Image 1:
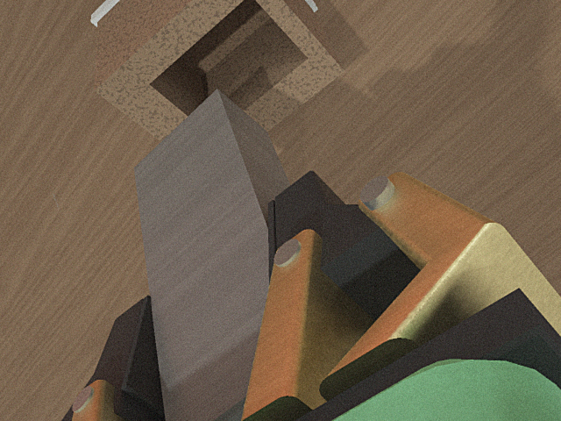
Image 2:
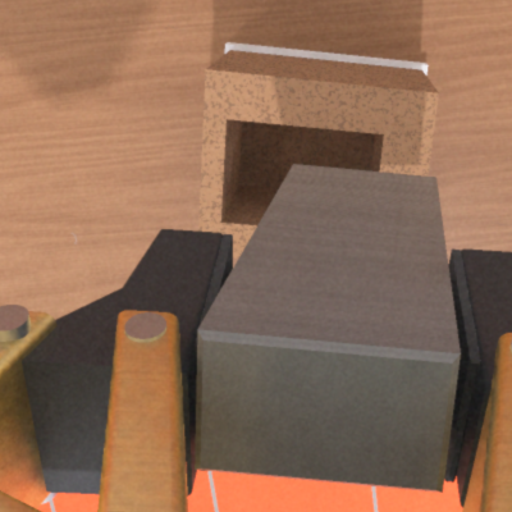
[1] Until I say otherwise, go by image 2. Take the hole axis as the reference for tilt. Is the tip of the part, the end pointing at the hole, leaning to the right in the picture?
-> Yes

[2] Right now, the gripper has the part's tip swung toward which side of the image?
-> Right

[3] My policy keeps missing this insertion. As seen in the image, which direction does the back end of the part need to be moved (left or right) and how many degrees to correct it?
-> Right, 4 degrees

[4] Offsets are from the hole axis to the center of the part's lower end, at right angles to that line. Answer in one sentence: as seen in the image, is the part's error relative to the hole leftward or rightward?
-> Its error is rightward.

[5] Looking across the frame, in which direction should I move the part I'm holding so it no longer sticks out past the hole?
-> To the left.
